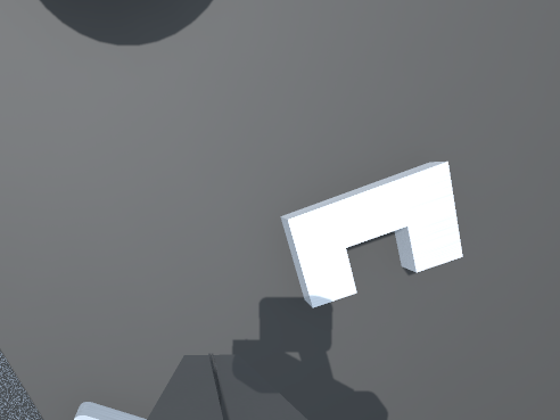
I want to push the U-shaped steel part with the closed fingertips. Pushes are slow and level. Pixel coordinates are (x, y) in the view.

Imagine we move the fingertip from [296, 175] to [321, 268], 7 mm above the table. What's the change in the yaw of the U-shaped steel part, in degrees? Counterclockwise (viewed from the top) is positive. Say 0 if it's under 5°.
40

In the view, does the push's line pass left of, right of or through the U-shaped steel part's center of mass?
Left of it

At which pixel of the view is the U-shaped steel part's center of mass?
[369, 230]

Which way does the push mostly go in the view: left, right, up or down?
down
